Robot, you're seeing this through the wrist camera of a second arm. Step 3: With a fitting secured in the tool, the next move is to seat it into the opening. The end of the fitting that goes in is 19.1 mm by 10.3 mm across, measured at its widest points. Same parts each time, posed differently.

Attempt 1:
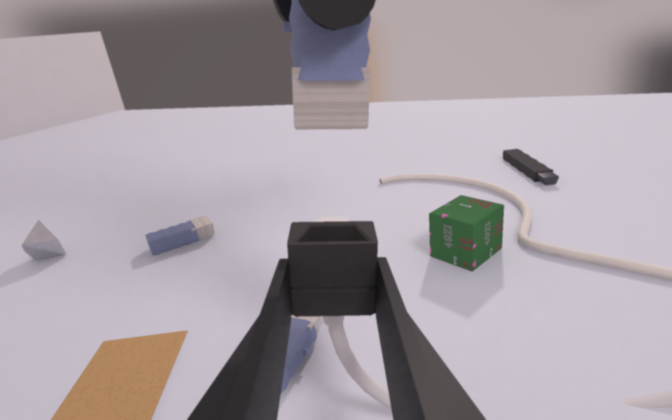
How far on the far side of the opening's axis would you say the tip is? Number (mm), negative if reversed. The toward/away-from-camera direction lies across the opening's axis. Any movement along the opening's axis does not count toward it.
7.3
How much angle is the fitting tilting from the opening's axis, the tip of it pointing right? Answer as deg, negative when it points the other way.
-1
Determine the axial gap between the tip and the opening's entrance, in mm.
27.8

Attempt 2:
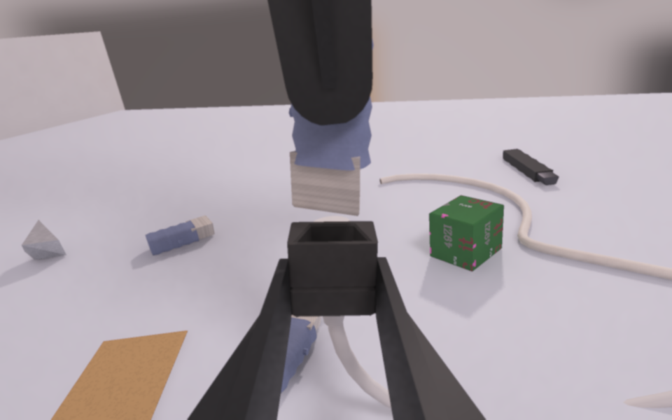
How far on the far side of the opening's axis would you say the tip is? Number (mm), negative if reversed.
0.0
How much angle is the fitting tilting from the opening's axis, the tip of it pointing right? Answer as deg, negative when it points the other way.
0
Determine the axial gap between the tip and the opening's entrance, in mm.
7.9

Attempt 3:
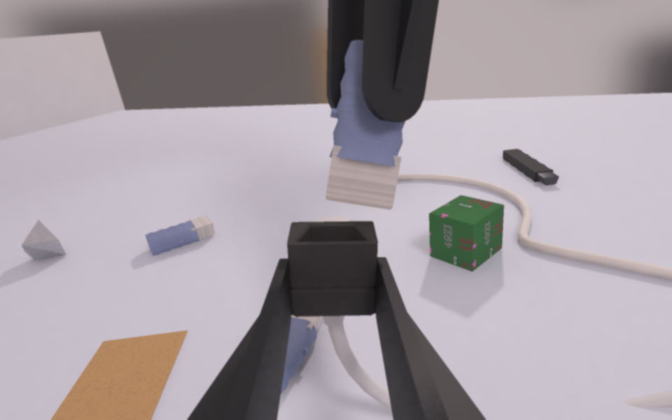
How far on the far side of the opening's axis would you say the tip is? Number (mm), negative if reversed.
7.8
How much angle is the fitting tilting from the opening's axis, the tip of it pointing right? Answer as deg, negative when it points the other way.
-9
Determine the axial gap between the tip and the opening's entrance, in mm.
5.3

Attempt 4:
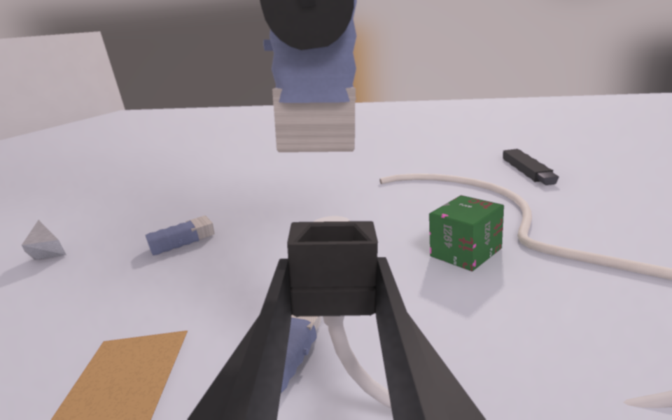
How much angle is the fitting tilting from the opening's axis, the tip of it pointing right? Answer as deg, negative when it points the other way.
0
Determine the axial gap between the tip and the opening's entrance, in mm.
24.0

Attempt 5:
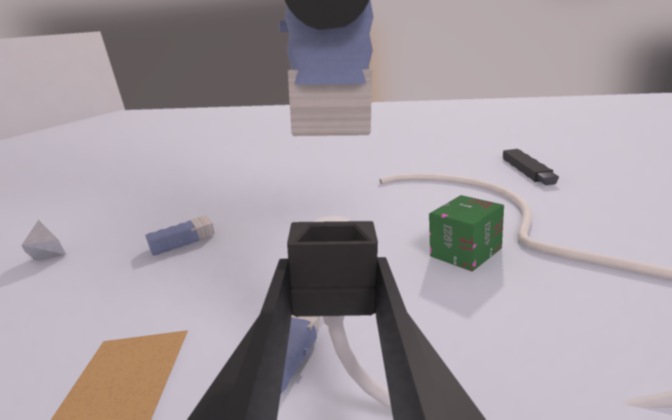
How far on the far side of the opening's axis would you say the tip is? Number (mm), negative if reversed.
0.0
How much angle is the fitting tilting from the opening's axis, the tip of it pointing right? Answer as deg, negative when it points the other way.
0
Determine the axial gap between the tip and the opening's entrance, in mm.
27.9

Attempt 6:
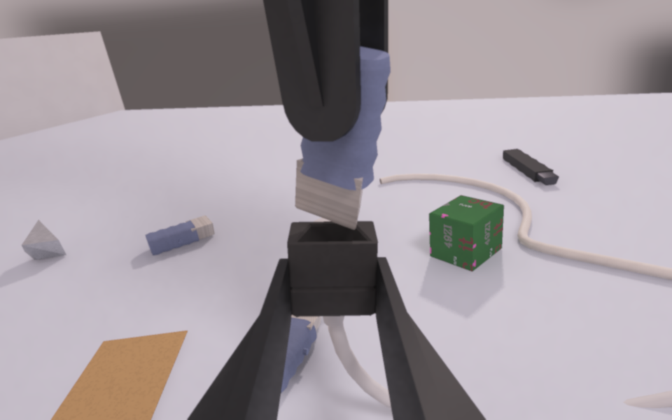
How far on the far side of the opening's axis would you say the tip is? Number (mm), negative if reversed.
4.7
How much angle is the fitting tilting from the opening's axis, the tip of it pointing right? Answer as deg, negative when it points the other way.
-5
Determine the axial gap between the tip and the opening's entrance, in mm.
4.4

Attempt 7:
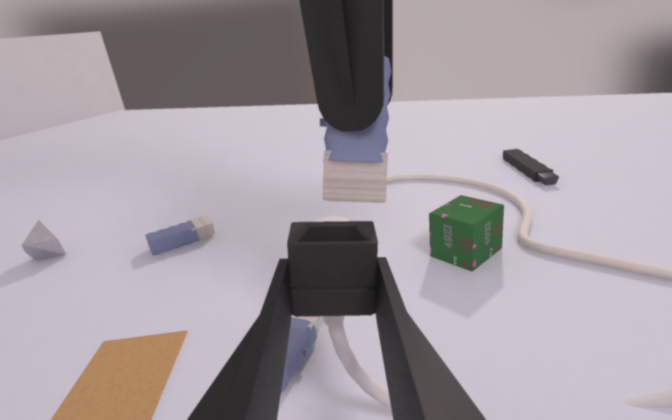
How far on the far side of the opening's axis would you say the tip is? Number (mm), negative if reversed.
16.4
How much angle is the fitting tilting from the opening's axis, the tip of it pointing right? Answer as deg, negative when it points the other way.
-2
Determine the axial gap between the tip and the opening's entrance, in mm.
2.5

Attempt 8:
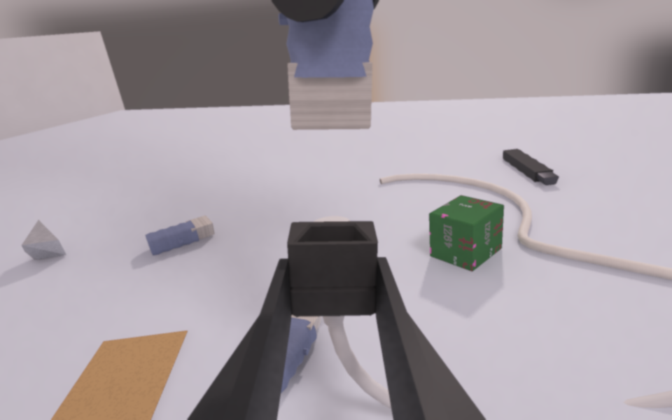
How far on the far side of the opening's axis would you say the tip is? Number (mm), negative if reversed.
-0.1
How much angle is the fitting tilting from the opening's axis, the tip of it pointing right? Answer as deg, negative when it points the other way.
0
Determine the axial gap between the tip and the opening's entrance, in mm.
29.4
